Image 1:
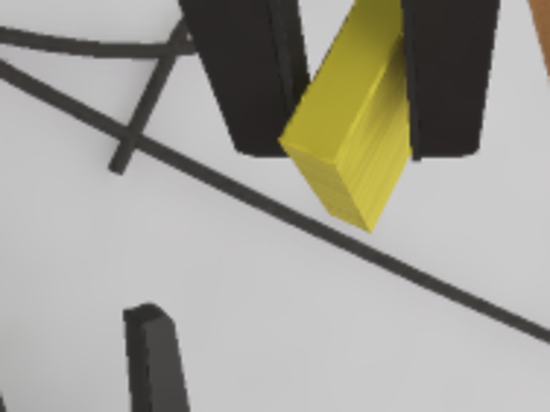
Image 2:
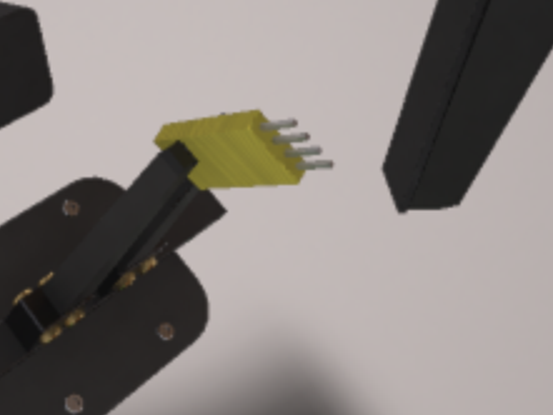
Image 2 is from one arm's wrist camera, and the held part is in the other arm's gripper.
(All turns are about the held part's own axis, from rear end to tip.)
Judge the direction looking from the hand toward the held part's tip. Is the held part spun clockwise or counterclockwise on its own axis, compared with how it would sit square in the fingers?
Clockwise
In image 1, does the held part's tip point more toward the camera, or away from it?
Away
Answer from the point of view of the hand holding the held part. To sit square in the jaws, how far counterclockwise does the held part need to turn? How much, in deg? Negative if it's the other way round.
24
